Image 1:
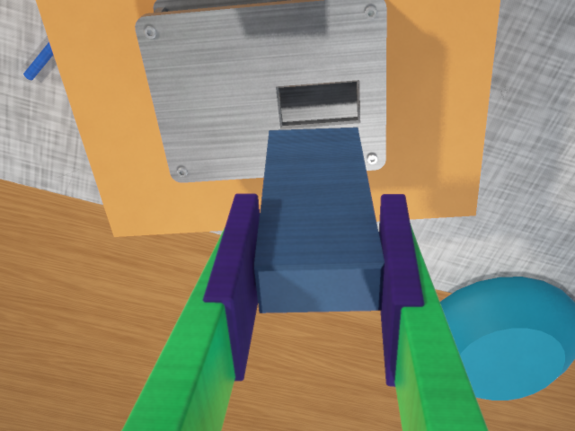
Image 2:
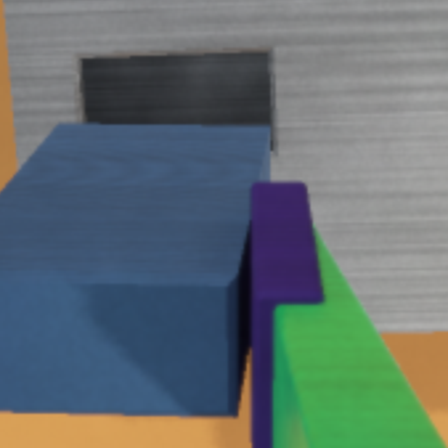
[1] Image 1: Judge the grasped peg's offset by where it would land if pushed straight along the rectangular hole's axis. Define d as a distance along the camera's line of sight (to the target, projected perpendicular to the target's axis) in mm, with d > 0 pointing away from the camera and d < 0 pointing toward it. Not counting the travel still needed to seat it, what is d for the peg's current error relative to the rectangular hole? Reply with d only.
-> -1.7
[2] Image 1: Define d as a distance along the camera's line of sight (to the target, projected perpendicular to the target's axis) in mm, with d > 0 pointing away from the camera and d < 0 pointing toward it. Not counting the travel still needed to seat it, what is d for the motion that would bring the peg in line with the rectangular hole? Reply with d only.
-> 1.7
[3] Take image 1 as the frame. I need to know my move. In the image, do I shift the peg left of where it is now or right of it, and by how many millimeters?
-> Right of it, 2.2 mm
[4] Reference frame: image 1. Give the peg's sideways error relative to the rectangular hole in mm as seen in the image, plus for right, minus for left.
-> -2.2 mm
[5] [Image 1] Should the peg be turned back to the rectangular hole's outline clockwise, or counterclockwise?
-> counterclockwise
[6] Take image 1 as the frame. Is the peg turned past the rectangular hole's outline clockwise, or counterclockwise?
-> clockwise
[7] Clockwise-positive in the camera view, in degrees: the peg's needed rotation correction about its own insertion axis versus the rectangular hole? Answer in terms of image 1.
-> -3°
